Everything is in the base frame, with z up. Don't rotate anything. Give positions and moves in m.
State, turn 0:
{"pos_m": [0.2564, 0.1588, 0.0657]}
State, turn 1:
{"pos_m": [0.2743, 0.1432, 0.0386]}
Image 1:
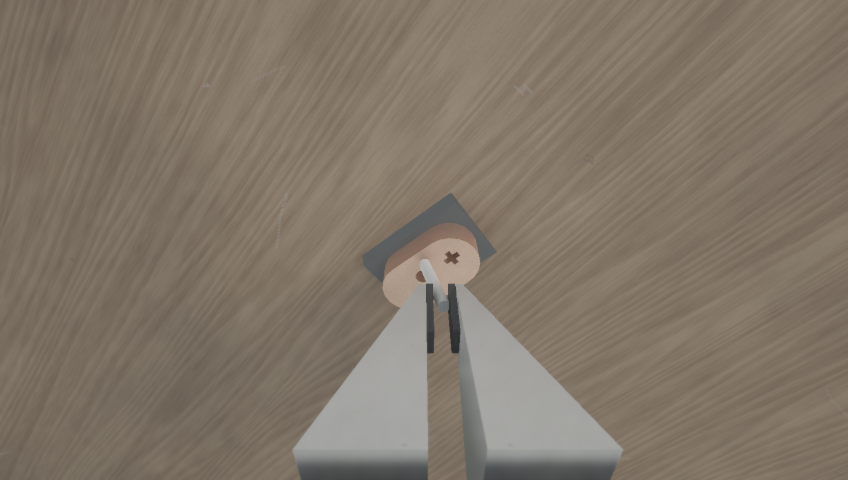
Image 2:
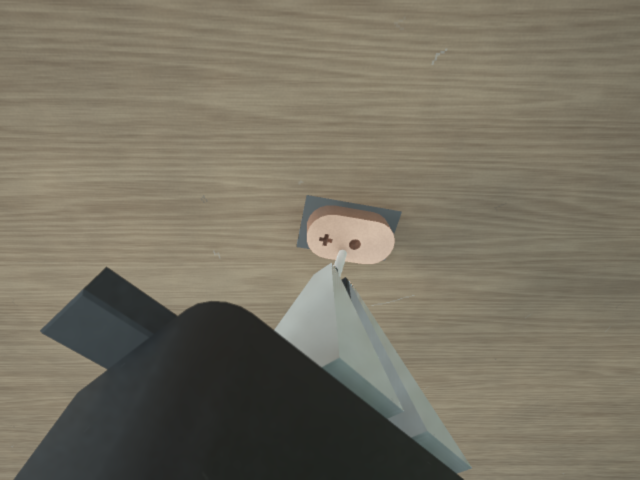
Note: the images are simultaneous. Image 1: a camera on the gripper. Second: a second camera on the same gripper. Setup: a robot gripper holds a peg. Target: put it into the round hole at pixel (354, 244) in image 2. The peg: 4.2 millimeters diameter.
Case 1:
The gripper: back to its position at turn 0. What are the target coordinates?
[0.2564, 0.1588, 0.0657]
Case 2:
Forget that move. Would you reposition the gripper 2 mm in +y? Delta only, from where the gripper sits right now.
[0.0000, 0.0020, 0.0000]
